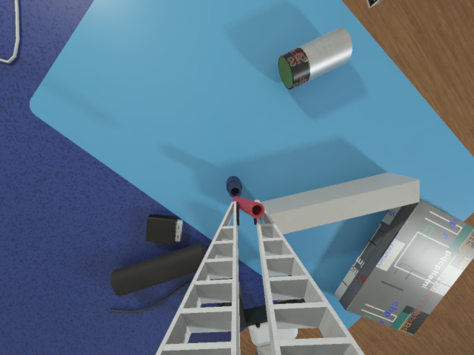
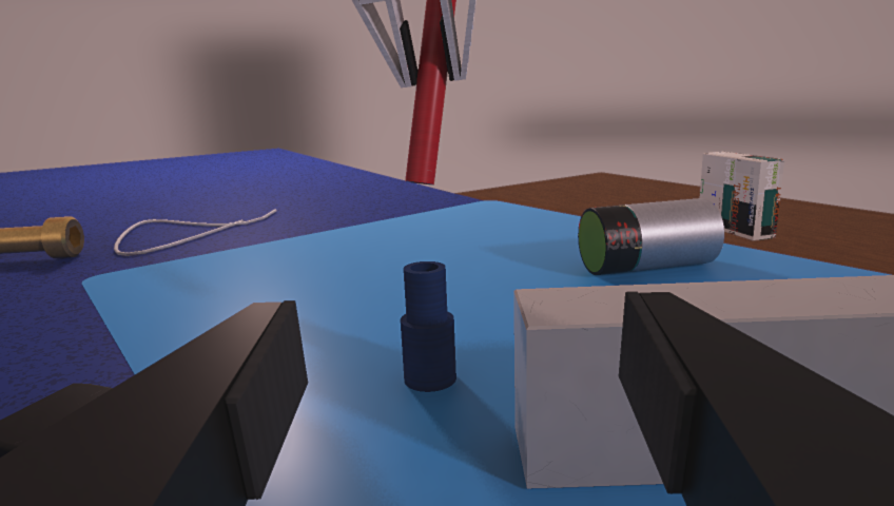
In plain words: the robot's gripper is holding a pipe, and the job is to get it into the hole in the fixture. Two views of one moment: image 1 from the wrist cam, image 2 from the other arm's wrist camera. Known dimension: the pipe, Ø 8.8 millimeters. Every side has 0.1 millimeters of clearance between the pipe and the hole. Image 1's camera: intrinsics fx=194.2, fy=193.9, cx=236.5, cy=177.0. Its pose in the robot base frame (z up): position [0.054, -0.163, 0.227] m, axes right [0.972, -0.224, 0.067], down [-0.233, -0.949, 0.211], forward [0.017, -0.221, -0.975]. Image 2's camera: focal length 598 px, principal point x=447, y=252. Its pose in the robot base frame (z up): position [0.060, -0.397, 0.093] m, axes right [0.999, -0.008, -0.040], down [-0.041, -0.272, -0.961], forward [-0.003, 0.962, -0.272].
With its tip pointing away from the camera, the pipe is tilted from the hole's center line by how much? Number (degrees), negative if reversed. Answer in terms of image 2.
-12
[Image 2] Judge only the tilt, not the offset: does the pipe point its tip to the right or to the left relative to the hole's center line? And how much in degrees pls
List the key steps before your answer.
Tip at x=419, y=183
50 mm back along its center line: x=439, y=13
If it were straight, that would be at x=410, y=2
The difference has a component of 30.0 px to the right
At about 3.51 px/mm, that's 30.0 / 3.51 = 8.5 mm
Its back end leans asin(8.5 / 50) = 10° that way, so its tip points to the left
Answer: Left, 10°
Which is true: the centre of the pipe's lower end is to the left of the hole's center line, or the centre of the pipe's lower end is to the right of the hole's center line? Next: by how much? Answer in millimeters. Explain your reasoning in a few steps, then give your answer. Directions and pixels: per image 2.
Tip at x=419, y=183, hole at x=424, y=267
Gap along the axis ≈ 26.6 mm
Pushed straight in, it lands at x=424, y=267
Its miss has a component of 0.3 px to the left
Scale that way ≈ 3.22 px/mm
Offset = 0.3 / 3.22 = 0.1 mm
Answer: Left, 0.1 mm
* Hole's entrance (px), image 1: x=235, y=191
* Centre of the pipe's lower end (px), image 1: x=237, y=201
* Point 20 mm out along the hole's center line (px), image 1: x=236, y=198
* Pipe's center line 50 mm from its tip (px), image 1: x=251, y=207
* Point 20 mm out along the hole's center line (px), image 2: x=421, y=204
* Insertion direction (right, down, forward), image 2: [0.04, 0.96, 0.27]
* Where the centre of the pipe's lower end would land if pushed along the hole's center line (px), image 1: x=235, y=192
